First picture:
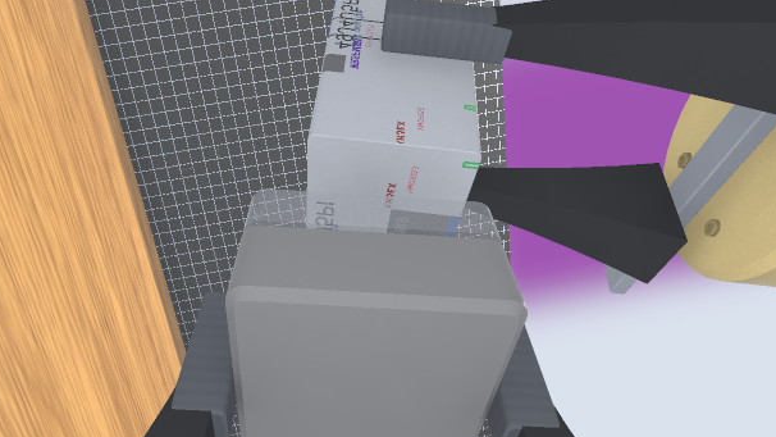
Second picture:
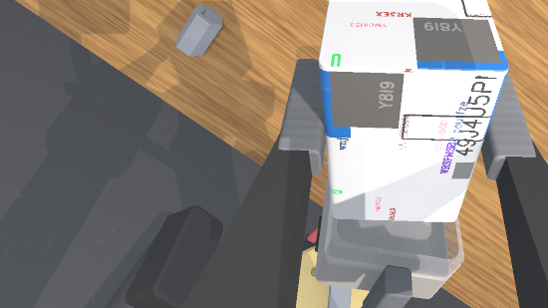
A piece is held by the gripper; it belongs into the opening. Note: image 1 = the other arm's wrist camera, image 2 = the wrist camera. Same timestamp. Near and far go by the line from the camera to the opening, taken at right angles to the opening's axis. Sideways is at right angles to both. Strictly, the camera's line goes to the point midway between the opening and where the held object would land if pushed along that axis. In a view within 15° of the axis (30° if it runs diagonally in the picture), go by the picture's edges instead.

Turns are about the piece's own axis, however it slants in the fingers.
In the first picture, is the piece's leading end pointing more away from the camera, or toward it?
toward
